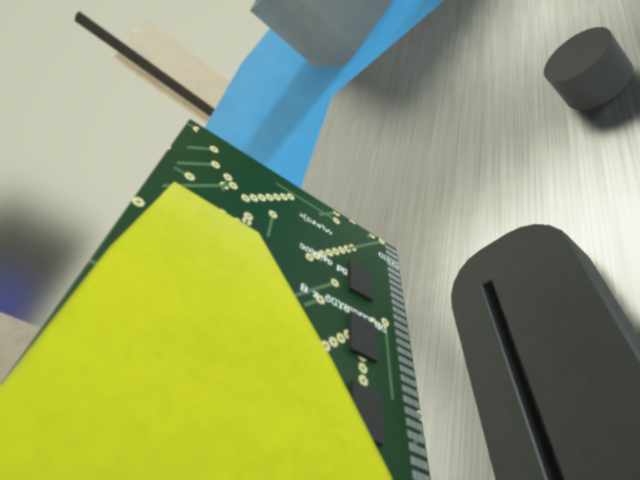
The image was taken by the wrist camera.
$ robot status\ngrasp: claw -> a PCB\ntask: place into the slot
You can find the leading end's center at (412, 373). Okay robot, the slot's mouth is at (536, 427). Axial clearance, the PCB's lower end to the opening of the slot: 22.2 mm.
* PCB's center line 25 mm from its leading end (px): (300, 316)
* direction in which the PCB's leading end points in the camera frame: [0.81, 0.48, 0.33]
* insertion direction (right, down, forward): [0.76, 0.50, 0.43]
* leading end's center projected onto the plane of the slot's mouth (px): (484, 411)
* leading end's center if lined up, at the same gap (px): (462, 385)
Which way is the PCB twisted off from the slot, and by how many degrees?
Counterclockwise, 3°
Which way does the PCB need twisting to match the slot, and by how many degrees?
Clockwise, 3°
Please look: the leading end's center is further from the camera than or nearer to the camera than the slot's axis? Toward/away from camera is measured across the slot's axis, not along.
further
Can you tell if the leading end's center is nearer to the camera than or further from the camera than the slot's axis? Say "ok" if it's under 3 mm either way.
further
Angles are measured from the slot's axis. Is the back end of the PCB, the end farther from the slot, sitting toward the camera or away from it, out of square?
Away from it
